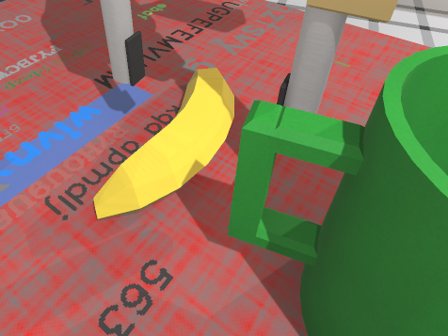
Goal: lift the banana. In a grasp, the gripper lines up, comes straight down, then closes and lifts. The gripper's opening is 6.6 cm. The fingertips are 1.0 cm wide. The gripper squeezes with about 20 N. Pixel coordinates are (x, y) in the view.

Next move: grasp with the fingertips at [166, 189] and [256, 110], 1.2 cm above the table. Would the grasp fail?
Yes.
